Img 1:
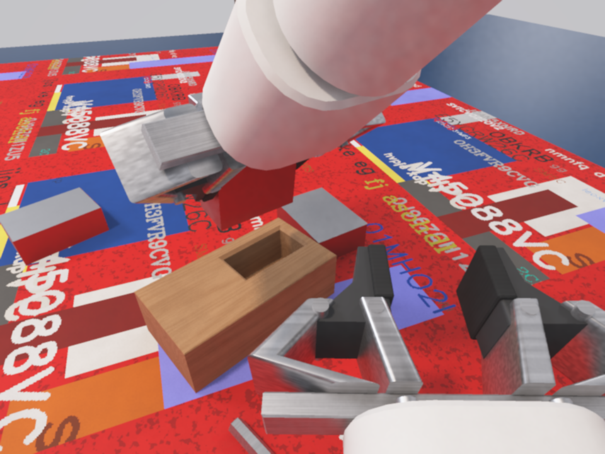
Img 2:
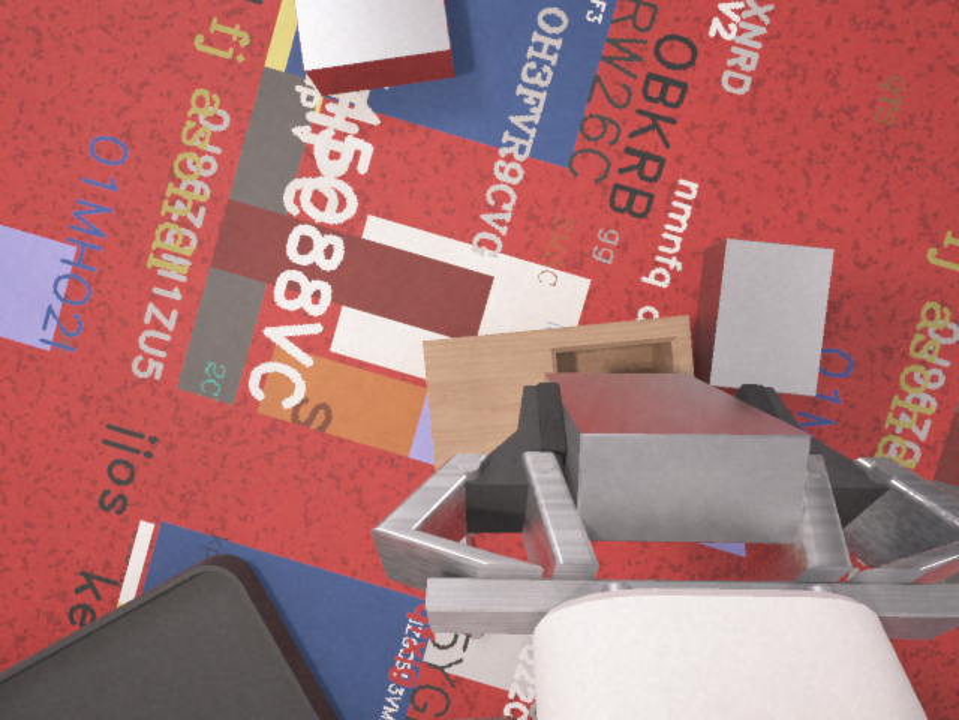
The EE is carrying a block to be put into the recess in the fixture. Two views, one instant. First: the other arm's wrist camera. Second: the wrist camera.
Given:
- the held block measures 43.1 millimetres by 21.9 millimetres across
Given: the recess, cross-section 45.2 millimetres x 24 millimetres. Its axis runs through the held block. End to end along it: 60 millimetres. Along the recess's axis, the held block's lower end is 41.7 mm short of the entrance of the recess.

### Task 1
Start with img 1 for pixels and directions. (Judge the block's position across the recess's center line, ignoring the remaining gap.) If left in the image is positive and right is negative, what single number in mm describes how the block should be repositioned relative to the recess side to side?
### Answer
-7 mm
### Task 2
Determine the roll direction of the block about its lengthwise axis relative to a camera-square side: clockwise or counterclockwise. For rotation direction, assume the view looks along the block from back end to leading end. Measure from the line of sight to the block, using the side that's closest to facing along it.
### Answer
Counterclockwise
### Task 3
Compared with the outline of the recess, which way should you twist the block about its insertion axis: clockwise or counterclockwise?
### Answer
Twist it counterclockwise.
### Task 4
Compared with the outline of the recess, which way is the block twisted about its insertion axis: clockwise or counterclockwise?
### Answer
It's twisted clockwise.
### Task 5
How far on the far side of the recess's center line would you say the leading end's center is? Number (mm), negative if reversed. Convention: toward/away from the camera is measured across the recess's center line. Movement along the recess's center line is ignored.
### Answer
-11
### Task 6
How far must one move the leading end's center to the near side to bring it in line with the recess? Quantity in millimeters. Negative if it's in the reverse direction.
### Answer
-11
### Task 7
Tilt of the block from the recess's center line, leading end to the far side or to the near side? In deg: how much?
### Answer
Far side, 7°
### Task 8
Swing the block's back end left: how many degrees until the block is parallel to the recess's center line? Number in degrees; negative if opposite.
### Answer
4
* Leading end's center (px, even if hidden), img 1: [247, 204]
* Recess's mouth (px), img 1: [264, 250]
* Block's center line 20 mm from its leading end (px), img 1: [247, 173]
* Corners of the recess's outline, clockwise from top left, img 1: [222, 257], [279, 227], [304, 243], [246, 277]
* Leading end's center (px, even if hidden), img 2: [613, 407]
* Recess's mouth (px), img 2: [617, 378]
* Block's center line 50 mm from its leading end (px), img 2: [672, 469]
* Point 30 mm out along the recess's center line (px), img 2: [640, 384]
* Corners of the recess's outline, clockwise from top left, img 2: [556, 352], [673, 341], [678, 403], [562, 414]
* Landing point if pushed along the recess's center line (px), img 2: [587, 394]
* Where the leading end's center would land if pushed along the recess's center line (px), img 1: [253, 263]
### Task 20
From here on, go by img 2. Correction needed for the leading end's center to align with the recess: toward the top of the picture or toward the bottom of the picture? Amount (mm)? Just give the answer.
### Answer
Up, 6 mm
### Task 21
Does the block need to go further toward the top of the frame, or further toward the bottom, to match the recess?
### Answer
Further toward the top
